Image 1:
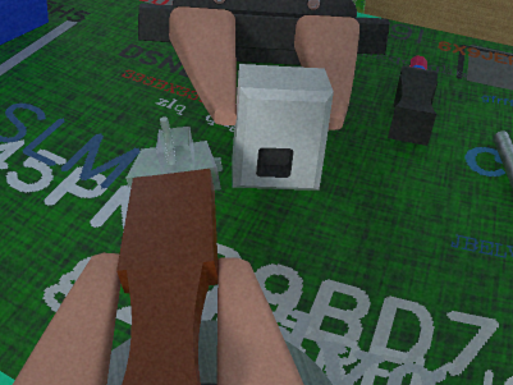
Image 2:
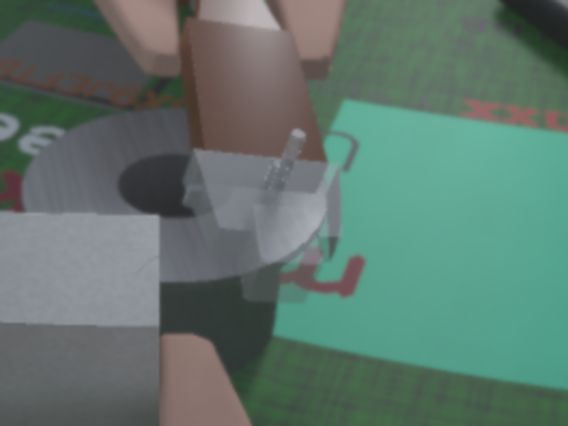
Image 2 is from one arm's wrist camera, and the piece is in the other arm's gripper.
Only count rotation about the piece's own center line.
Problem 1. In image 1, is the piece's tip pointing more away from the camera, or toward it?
away
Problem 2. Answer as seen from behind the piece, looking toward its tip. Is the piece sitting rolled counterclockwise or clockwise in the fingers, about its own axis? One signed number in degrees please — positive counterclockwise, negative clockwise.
9
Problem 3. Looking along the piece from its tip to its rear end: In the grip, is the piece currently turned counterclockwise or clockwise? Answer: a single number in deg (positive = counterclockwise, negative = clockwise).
-9
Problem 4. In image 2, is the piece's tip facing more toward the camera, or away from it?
toward
